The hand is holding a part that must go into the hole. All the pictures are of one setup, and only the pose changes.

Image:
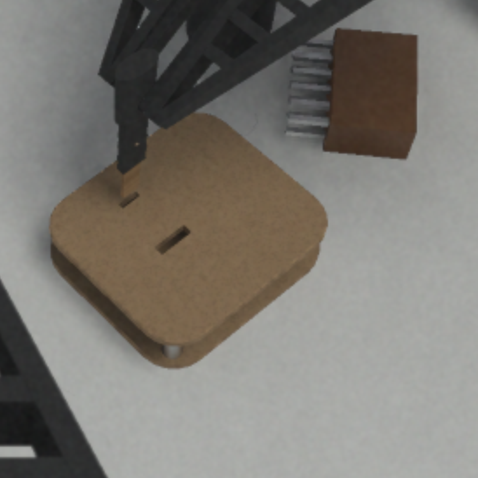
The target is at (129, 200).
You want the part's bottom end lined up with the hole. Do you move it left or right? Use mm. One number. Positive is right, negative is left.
0.0

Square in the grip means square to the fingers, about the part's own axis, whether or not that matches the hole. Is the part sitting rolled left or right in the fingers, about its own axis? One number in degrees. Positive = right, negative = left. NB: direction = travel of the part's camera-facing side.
0
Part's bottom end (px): (129, 191)
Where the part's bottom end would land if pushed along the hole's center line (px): (129, 200)
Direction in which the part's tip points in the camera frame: [0.08, 0.50, 0.86]

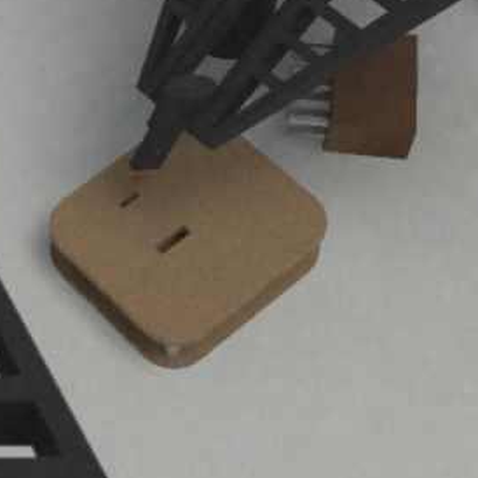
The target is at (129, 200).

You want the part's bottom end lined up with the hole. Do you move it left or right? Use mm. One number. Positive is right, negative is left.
-0.4

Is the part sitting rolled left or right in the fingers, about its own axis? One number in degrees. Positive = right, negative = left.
-27
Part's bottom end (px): (131, 187)
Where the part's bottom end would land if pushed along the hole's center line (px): (131, 194)
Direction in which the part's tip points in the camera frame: [-0.15, 0.37, 0.92]

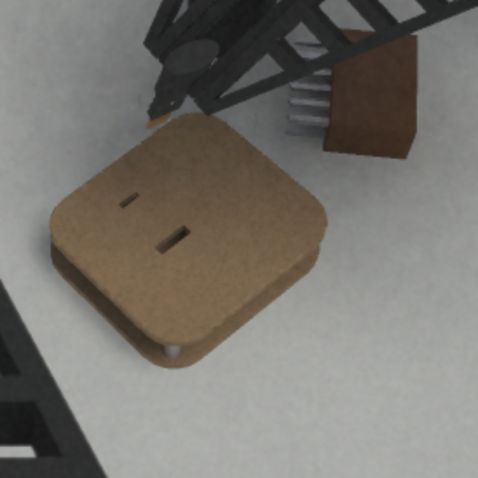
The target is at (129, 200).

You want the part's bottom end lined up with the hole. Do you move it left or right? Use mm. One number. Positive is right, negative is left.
-4.9

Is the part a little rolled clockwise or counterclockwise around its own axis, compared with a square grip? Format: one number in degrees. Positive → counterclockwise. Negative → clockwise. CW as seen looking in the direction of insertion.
-16
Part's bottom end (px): (155, 124)
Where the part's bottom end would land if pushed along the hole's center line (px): (151, 182)
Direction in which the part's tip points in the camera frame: [0.00, 0.14, 0.99]

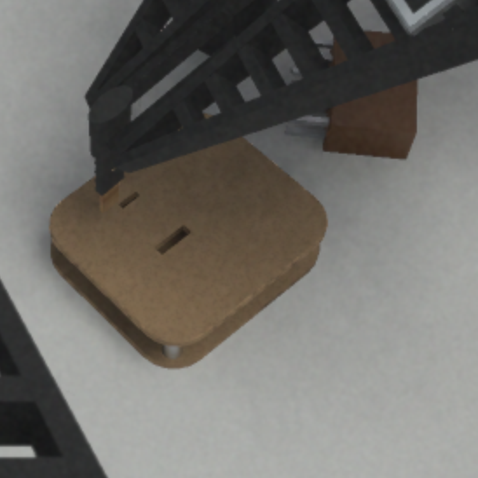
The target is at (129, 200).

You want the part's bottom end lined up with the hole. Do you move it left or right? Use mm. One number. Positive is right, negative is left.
4.6

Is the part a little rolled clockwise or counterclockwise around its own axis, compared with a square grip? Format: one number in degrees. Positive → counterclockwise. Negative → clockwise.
24
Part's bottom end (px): (109, 206)
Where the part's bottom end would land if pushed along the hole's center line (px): (109, 216)
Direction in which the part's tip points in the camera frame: [0.10, 0.38, 0.92]

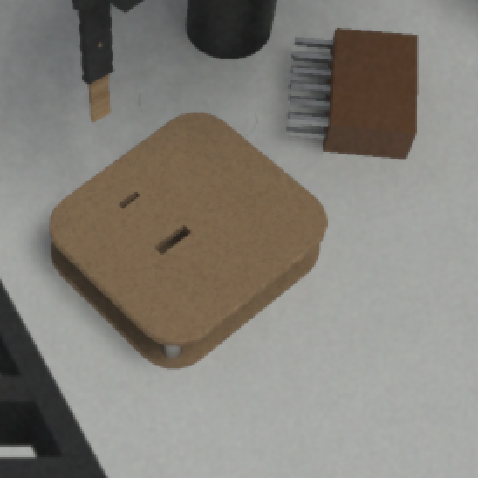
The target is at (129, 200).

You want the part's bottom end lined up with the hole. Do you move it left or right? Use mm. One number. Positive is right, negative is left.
7.2
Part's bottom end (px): (100, 117)
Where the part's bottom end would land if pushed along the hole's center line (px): (99, 184)
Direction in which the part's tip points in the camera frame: [0.12, 0.69, 0.71]

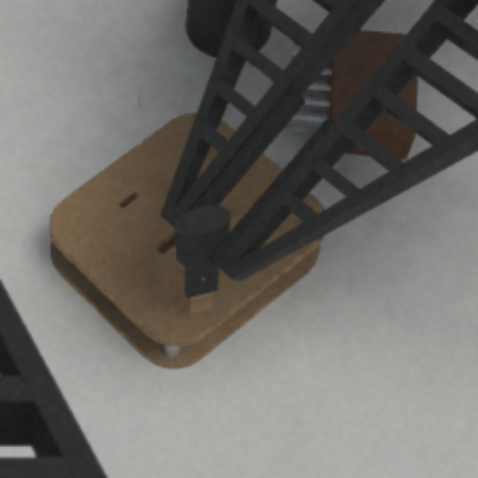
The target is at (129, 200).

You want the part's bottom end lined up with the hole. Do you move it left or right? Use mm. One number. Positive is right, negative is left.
-18.8

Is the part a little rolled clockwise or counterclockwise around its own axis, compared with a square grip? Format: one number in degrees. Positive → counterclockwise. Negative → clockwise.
-28
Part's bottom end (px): (200, 309)
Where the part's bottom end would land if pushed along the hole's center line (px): (199, 314)
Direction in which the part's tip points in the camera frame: [0.16, 0.38, 0.91]

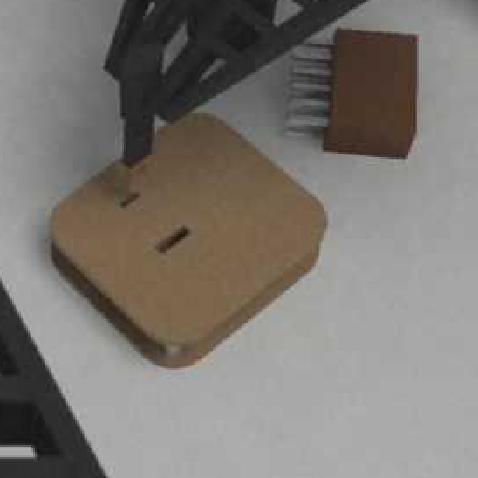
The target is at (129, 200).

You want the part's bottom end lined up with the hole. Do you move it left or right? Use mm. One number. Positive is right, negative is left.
-1.4

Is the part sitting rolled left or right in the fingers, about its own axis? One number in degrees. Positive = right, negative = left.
0
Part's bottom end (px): (136, 186)
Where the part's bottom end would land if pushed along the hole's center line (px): (135, 200)
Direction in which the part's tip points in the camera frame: [0.09, 0.49, 0.87]

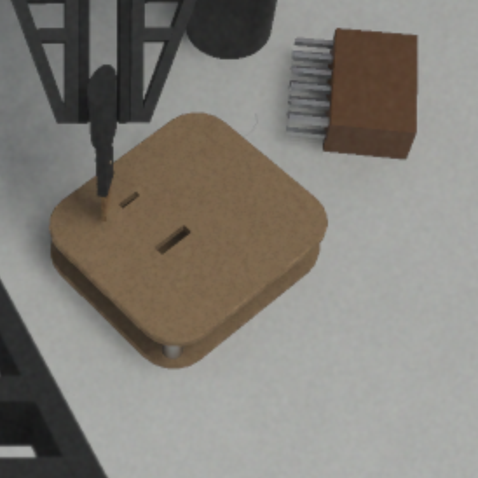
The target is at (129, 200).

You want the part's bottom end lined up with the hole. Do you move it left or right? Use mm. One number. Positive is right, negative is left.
5.2

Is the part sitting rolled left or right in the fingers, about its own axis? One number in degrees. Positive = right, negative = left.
-17
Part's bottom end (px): (106, 213)
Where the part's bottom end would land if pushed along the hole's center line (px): (106, 216)
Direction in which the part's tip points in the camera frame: [0.11, 0.53, 0.84]
